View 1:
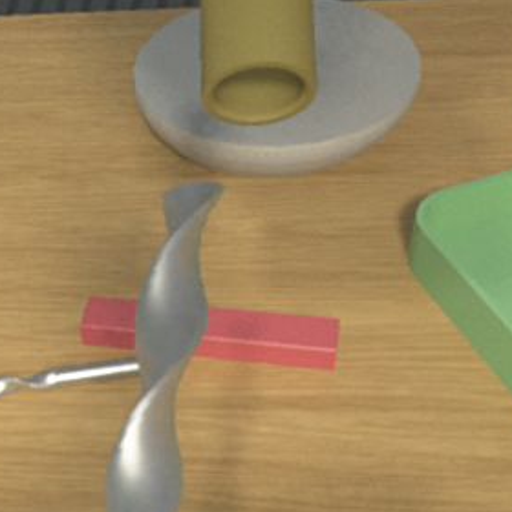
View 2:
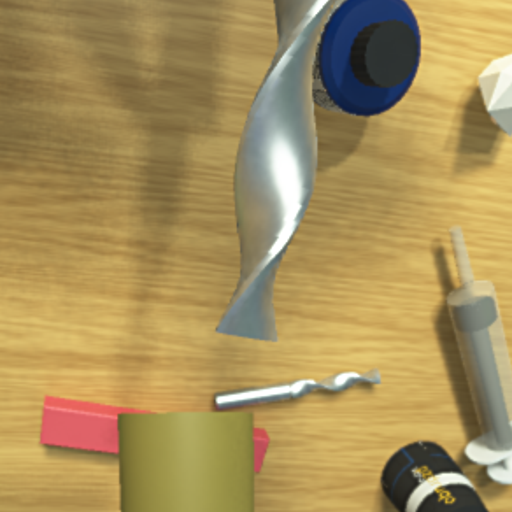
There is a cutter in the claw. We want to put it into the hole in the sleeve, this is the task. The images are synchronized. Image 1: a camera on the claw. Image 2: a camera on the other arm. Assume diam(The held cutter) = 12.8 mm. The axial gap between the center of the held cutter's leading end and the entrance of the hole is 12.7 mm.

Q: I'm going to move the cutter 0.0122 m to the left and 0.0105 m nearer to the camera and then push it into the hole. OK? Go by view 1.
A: Not yet. That move goes the wrong way. Tilt the cutter's tail end 8° to the right and 12° further from the camera, pivoting on its leading end. Move the cutter 0.0122 m to the right and 0.0105 m nearer to the camera. Then slide it straight in.
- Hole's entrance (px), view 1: (258, 95)
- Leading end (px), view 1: (192, 192)
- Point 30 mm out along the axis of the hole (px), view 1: (263, 253)
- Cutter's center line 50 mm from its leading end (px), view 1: (152, 434)
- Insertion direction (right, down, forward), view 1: [0.02, -0.97, 0.23]
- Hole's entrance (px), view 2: (186, 413)
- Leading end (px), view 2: (247, 336)
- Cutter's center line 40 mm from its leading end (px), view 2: (294, 64)
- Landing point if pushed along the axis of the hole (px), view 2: (247, 414)
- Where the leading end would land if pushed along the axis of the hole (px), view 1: (192, 131)

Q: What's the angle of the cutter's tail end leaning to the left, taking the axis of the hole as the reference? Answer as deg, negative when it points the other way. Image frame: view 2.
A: -10
